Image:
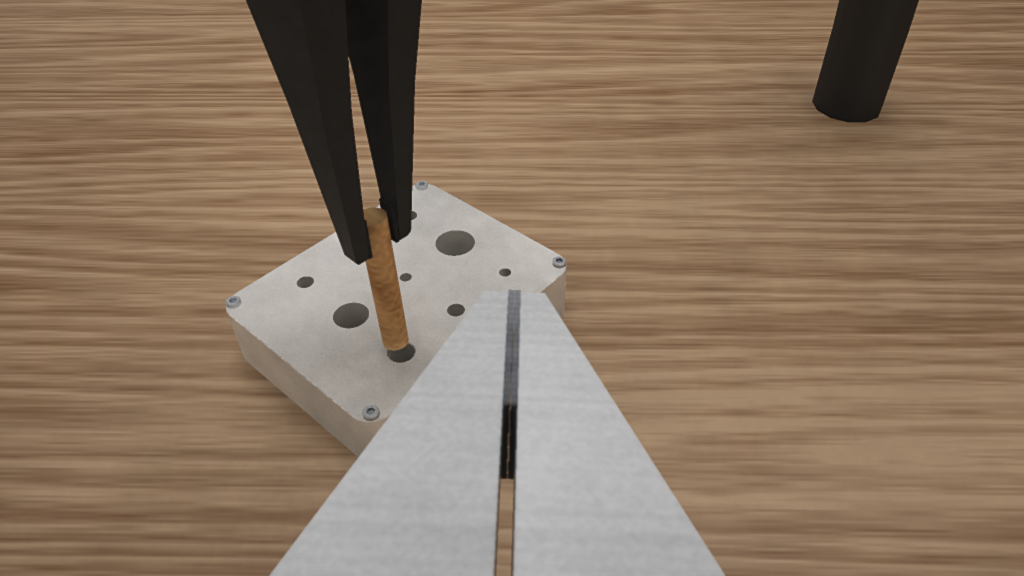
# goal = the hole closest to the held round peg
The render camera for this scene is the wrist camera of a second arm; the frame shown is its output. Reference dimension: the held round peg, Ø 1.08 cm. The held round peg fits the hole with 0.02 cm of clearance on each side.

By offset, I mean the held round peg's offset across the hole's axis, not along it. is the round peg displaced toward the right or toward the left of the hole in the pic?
toward the left
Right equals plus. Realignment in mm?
1.5 mm
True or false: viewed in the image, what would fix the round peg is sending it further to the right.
True
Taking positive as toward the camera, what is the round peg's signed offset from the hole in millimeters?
-2.4 mm
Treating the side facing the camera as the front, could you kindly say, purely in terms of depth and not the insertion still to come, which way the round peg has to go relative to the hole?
Toward the front
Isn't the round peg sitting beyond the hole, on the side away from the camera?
Yes
